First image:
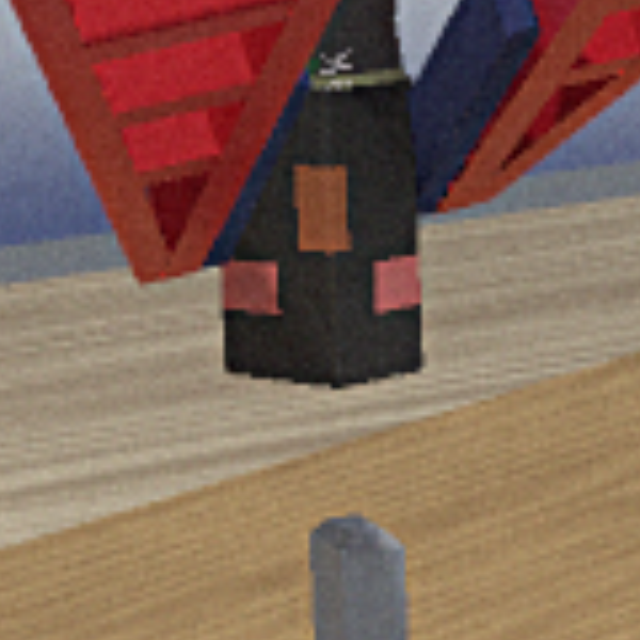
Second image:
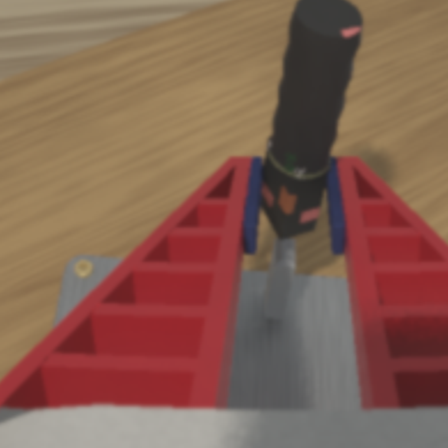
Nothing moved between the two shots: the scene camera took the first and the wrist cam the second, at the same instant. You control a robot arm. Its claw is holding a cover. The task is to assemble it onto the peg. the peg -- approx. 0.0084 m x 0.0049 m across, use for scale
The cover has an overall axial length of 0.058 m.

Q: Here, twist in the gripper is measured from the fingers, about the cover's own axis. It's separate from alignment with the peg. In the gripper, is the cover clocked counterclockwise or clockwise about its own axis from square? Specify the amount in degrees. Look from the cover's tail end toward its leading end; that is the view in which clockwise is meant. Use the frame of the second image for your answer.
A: counterclockwise, 26 degrees
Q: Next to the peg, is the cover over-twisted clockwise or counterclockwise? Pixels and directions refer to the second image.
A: counterclockwise
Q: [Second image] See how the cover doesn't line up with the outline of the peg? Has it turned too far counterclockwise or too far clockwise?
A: counterclockwise
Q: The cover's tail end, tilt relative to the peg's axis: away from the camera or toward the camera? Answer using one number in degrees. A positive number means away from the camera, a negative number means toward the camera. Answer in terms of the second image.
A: 0
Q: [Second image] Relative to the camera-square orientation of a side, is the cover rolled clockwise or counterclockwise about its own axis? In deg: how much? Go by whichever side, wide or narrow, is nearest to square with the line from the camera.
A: counterclockwise, 36 degrees
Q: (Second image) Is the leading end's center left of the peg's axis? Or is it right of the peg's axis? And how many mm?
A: left, 1.8 mm
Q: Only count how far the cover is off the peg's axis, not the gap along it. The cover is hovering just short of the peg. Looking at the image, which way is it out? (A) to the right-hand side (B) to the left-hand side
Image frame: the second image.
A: B
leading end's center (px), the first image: (323, 372)
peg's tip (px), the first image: (355, 523)
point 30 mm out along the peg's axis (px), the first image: (337, 115)
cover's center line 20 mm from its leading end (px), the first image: (311, 97)
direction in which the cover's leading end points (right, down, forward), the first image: [0.05, 0.94, 0.33]
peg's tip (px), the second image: (286, 249)
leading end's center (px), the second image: (285, 215)
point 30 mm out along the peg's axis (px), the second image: (305, 165)
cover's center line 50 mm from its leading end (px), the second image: (321, 46)
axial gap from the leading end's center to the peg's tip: 11.3 mm
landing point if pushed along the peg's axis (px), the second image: (279, 244)
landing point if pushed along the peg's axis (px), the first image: (330, 522)
